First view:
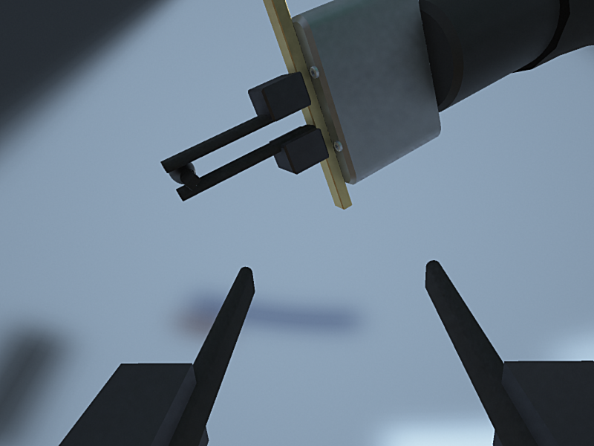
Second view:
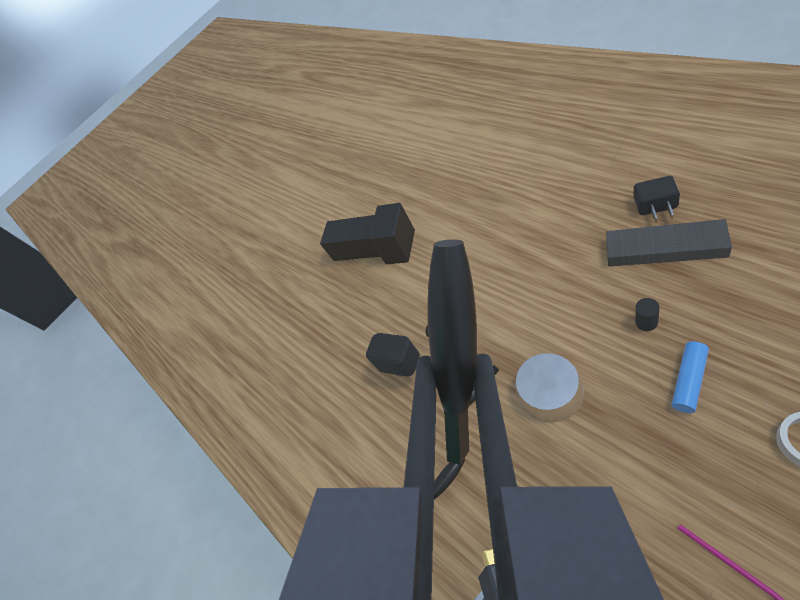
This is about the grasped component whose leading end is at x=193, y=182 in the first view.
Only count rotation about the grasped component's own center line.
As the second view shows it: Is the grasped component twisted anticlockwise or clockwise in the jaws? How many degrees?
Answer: clockwise, 24.1°
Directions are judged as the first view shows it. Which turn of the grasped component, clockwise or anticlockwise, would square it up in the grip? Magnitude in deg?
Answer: clockwise, 24.1°
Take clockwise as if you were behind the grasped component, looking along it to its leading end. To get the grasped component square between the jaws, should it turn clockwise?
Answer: no
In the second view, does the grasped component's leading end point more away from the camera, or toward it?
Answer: away
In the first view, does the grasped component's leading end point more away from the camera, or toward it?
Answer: toward
